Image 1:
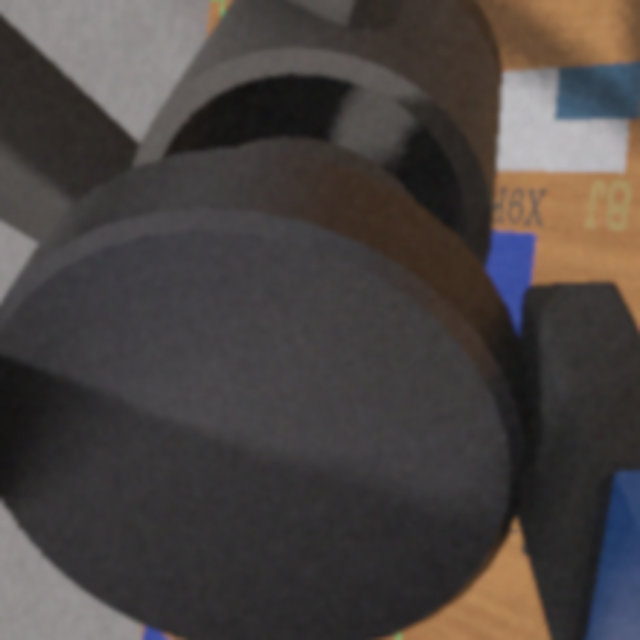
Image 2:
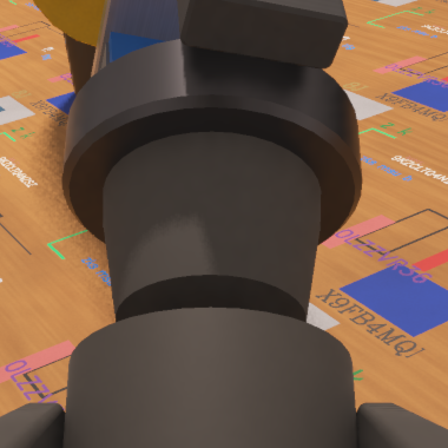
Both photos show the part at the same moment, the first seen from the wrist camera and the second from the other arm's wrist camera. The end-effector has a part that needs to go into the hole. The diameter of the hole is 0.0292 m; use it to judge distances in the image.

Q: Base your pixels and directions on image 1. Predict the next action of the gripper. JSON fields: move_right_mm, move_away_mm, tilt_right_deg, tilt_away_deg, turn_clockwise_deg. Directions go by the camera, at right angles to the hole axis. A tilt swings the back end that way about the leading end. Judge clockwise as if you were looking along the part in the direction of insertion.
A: {"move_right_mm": -0.5, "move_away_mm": 0.0, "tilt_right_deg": -1, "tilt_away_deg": 0, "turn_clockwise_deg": 0}
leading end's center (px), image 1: (300, 260)
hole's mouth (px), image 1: (307, 222)
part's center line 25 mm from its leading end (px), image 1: (246, 435)
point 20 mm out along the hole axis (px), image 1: (267, 340)
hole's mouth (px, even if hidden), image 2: (210, 371)
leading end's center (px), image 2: (210, 322)
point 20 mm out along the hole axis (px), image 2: (210, 230)
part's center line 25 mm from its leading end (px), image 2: (212, 158)
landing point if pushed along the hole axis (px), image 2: (210, 373)
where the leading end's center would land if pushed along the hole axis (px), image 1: (312, 223)
